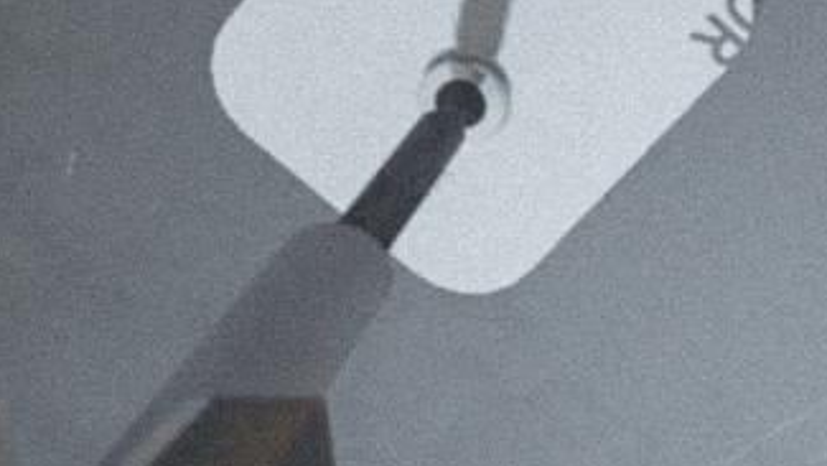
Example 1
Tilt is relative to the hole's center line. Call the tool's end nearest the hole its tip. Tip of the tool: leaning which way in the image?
Left
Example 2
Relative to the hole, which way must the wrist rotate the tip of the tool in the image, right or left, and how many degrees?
Right, 6 degrees
